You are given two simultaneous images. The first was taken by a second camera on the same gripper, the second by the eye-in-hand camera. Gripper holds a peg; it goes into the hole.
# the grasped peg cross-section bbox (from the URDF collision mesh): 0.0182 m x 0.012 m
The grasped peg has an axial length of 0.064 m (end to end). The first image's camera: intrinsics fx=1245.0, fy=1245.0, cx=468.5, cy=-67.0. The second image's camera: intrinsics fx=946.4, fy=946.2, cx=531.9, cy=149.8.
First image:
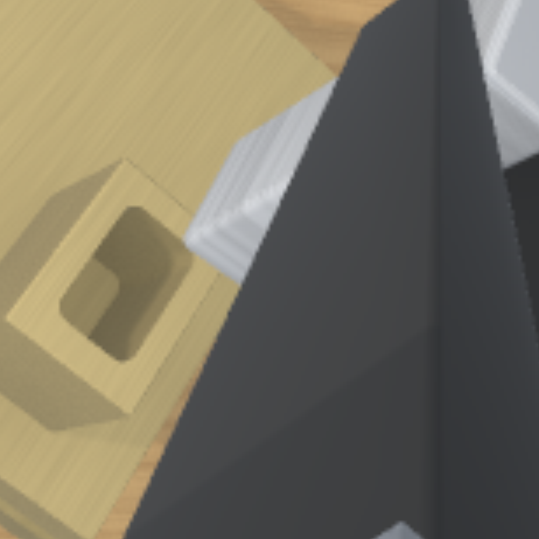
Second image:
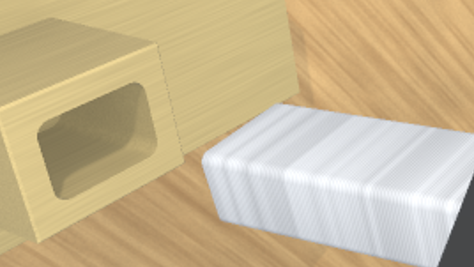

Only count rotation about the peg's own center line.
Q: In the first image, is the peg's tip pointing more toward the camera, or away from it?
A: Away

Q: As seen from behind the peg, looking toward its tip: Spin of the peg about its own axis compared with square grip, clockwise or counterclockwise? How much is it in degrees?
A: 3° counterclockwise

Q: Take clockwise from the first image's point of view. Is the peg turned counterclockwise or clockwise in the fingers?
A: Counterclockwise
